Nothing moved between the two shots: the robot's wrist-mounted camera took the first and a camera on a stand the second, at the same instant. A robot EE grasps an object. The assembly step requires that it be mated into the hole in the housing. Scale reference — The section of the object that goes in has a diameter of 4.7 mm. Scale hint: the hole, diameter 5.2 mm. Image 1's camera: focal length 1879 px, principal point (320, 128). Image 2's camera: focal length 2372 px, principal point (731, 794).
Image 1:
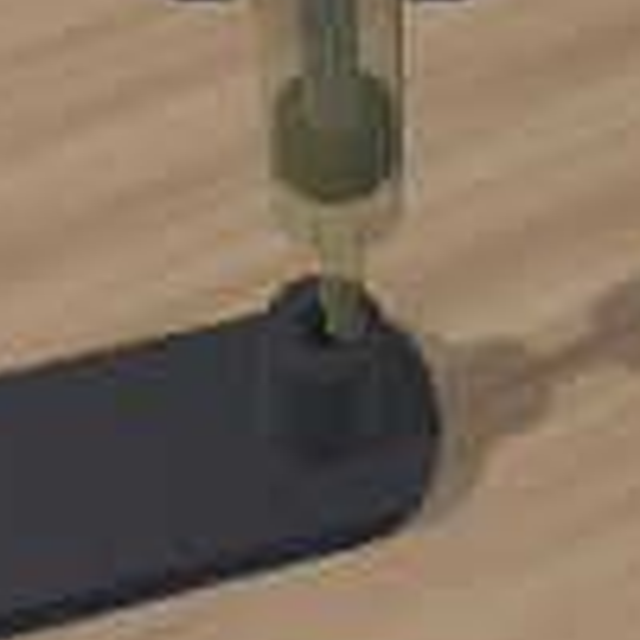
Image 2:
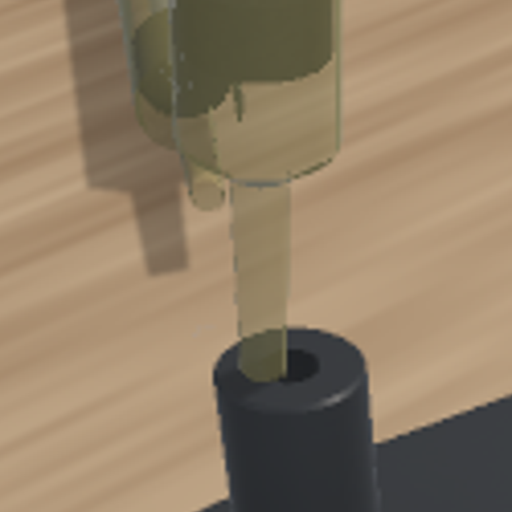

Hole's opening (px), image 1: (323, 325)
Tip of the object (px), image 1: (344, 324)
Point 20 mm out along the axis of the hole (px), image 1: (330, 228)
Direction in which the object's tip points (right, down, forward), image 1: [0.04, 0.61, 0.79]
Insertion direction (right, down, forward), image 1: [-0.03, 0.56, 0.83]
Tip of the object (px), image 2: (263, 368)
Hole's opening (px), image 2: (289, 366)
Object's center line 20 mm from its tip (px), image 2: (258, 158)
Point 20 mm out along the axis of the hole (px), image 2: (265, 150)
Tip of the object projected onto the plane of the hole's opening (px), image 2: (263, 371)
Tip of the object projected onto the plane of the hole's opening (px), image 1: (344, 325)
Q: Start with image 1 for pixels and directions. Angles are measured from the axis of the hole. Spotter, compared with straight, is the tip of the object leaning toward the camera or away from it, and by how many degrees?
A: Toward the camera, 4°
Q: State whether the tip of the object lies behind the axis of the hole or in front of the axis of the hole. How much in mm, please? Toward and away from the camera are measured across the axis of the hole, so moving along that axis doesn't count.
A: 0.2 mm behind
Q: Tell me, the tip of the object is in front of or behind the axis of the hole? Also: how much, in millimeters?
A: 0.2 mm behind
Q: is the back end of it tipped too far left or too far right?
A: left
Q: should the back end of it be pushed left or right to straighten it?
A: right
